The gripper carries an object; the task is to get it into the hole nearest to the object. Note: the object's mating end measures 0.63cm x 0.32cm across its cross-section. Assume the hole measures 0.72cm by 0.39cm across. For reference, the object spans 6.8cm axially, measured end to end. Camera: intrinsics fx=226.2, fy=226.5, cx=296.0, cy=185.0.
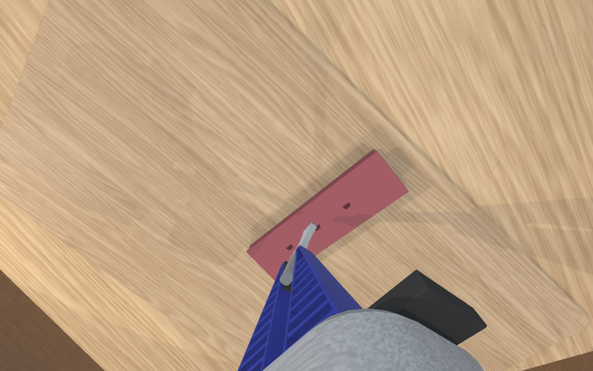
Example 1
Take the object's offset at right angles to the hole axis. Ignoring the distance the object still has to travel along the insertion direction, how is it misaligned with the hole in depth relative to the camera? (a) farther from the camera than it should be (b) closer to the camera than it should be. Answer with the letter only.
b
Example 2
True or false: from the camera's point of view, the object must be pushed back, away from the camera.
True
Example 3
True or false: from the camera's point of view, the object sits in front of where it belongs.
True
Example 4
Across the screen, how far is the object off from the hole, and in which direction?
4.5 mm to the left
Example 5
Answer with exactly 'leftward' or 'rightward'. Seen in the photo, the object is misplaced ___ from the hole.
leftward
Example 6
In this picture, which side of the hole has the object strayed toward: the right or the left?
It has strayed toward the left.
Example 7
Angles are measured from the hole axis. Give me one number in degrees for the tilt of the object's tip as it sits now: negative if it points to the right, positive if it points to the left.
-10°
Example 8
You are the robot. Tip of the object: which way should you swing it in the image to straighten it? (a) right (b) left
b
